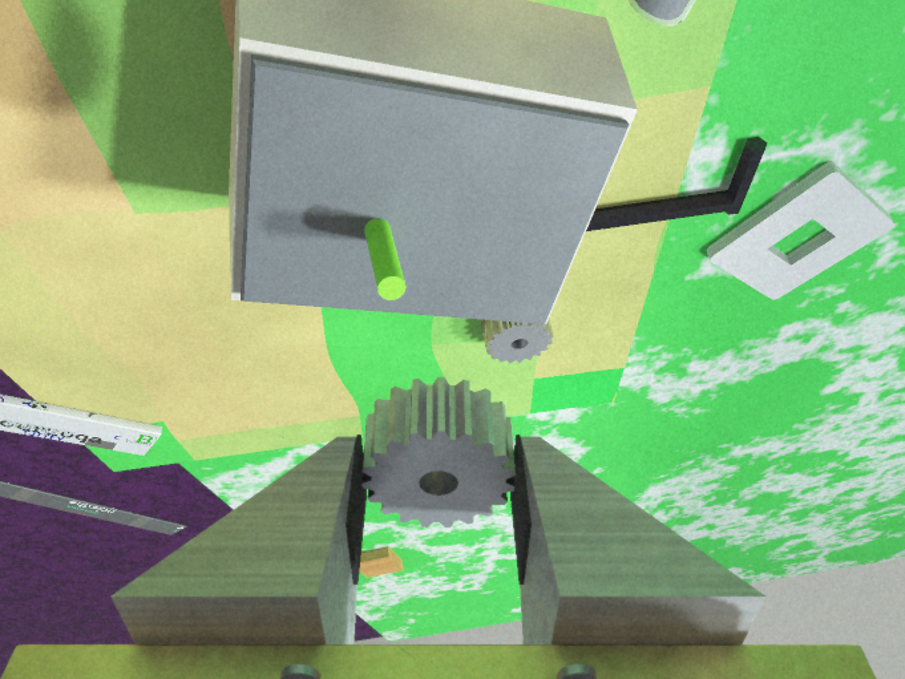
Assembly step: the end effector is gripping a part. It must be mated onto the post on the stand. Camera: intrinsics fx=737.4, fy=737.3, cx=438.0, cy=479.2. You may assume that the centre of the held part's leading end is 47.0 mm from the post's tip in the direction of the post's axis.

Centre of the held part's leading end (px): [438, 430]
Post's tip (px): [391, 288]
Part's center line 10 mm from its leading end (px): [438, 470]
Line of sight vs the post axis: 37 deg
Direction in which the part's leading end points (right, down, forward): [0.00, -0.78, 0.63]
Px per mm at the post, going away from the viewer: 3.6
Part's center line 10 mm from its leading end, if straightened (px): [449, 470]
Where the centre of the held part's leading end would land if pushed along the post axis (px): [400, 281]
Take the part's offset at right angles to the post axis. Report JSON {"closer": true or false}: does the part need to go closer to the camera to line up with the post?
{"closer": false}
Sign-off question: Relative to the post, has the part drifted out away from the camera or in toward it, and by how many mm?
In toward the camera, 1 mm
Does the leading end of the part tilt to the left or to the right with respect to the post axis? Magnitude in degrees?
Right, 11 deg
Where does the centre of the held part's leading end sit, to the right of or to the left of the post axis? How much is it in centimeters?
Right, 0.2 cm
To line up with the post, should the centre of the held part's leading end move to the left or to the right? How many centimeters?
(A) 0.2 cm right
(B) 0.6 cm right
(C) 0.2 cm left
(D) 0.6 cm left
C
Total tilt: 11 deg
